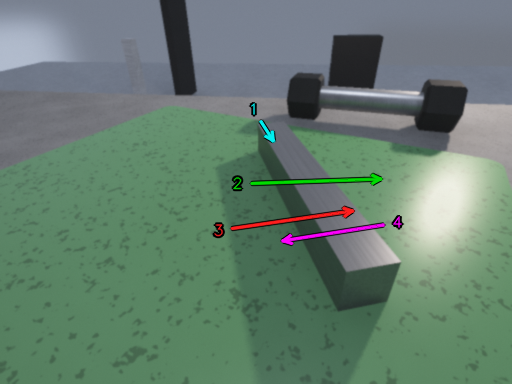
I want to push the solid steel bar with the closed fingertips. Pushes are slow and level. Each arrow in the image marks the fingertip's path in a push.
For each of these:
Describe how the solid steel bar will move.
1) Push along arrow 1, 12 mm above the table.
It slides along with almost no turn.
